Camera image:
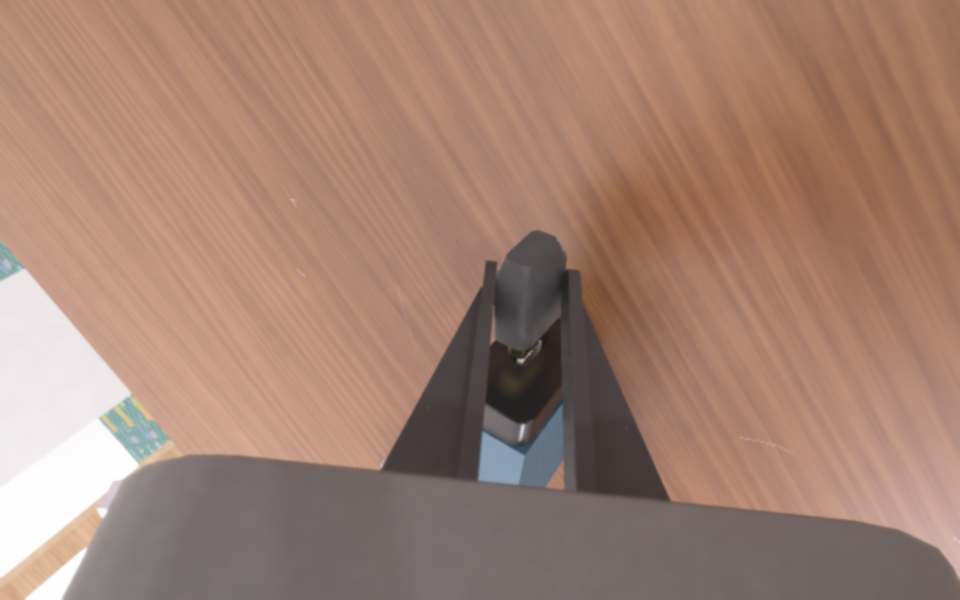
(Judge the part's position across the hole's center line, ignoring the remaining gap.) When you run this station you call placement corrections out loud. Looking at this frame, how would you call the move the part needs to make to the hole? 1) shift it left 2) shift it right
2

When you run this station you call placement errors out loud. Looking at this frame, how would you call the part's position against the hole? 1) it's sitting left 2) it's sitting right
1

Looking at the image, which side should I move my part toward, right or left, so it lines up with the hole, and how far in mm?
Right, 1 mm

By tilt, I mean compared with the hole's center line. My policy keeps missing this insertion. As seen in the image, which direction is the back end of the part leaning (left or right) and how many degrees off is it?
Left, 6 degrees

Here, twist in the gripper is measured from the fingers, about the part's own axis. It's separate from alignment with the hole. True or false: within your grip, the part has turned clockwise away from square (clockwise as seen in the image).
True

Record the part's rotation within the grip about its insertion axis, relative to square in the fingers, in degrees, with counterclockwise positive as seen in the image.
-31°

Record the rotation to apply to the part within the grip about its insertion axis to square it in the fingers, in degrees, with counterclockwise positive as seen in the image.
+31°

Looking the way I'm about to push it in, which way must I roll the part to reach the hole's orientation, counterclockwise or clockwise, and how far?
Counterclockwise, 3°.

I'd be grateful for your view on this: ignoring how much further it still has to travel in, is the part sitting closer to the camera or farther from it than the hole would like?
closer
